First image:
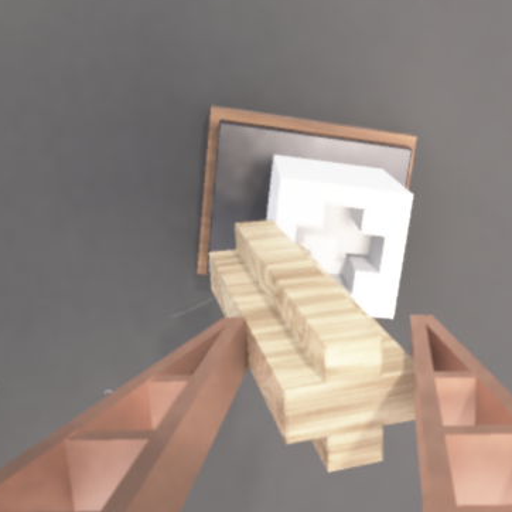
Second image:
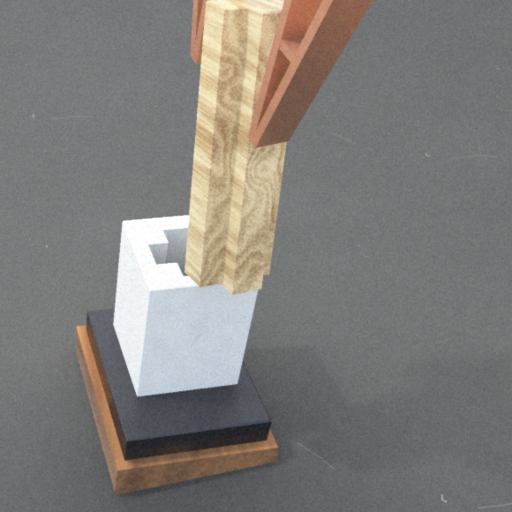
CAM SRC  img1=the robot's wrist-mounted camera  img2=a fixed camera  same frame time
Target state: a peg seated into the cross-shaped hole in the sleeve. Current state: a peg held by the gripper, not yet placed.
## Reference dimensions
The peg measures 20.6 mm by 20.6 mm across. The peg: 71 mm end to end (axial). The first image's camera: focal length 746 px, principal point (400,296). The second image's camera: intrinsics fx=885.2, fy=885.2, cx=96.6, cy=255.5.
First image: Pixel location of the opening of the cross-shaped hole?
(339,251)
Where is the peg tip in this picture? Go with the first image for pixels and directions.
(256,265)
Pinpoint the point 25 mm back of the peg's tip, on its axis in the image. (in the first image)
(281,301)
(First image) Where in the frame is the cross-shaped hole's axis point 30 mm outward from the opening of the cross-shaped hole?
(357,288)
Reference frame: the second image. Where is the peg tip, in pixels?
(226,274)
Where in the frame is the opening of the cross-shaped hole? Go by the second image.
(189,248)
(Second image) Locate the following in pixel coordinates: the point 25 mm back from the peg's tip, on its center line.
(236,187)
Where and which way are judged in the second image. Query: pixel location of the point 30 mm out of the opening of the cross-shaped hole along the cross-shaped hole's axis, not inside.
(202,158)
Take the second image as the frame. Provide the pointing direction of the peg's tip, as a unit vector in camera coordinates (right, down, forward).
[-0.02, 0.88, 0.47]
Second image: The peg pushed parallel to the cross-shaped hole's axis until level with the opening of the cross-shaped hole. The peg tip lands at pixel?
(223,291)
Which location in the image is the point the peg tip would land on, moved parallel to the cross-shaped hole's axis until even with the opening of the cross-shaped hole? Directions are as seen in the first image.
(255,258)
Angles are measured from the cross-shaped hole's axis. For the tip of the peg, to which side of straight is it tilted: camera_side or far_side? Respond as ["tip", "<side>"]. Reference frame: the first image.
["tip", "camera_side"]
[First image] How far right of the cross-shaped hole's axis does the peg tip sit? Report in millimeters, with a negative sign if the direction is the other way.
-19.4
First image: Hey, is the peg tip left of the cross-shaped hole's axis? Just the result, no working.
yes
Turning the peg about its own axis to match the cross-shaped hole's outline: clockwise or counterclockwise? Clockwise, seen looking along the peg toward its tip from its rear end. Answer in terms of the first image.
clockwise
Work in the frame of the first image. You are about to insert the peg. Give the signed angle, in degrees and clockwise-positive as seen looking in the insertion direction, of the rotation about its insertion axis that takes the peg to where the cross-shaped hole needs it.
+9°
